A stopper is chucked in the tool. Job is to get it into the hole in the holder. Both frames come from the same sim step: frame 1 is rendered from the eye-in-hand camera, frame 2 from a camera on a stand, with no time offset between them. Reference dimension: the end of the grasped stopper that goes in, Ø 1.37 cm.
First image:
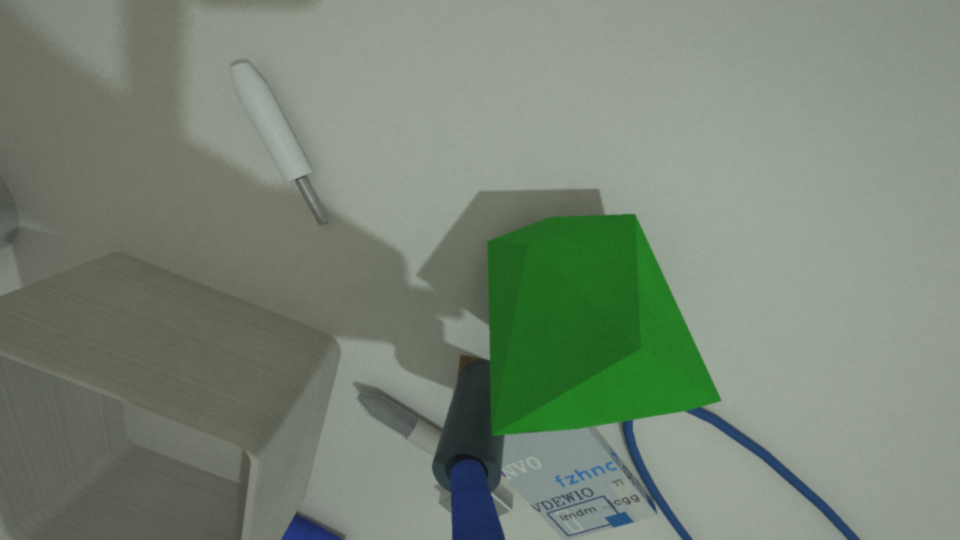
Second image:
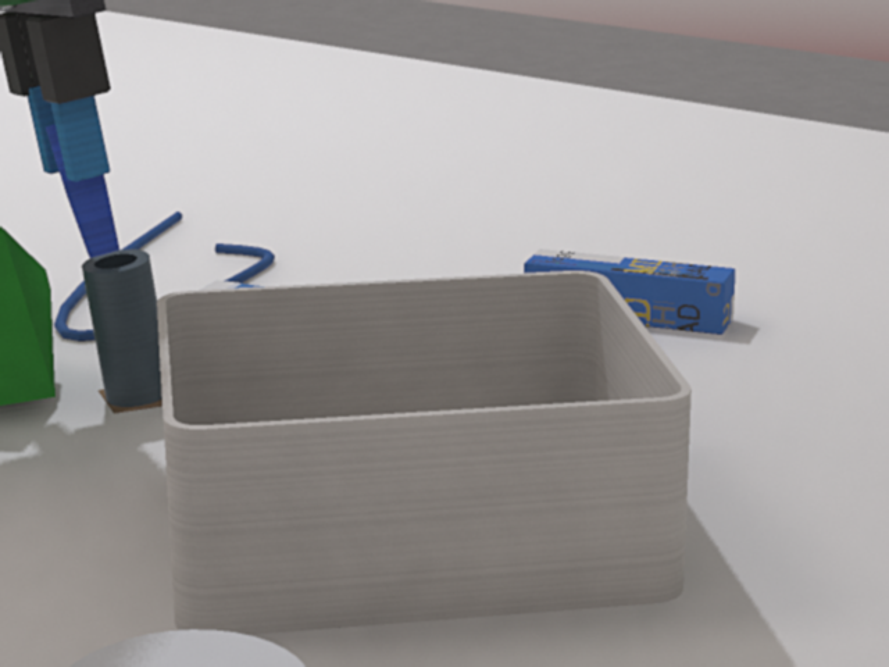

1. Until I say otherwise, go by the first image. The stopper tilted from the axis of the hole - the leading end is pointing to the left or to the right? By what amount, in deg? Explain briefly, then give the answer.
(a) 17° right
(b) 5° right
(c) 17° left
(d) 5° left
Leading end at (467, 472)
20 mm back along its center line: (477, 534)
If it were straight, that would be at (455, 534)
The difference has a component of 21.7 px to the right
At about 3.81 px/mm, that's 21.7 / 3.81 = 5.7 mm
Its back end leans asin(5.7 / 20) = 17° that way, so its leading end points to the left
So: c

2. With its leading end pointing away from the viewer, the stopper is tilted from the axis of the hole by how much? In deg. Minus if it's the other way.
+3

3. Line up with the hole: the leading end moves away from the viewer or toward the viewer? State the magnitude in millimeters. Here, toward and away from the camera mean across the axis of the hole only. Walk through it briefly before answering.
The first image: leading end at (467, 472), hole at (466, 471)
The second image: leading end at (104, 253), hole at (115, 261)
Let g be the gap along the axis, d the offset away from the first image's camera, and s the offset to the right in the first image
s ≈ 0.3 mm
In the first image it looks 0.3 mm out along the axis: 0.74 g + 0.67 d = 0.3
In the second image it looks -3.1 mm across the axis (right is positive): 0.99 d - 0.16 s = -3.1
Solving: g = 3.2 mm, d = -3.1 mm
So: Away, 3.1 mm
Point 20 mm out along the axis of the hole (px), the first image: (454, 530)
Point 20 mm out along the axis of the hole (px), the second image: (105, 204)
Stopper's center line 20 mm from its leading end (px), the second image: (88, 195)
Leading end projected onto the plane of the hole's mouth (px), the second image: (106, 262)
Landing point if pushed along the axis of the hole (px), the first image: (468, 464)
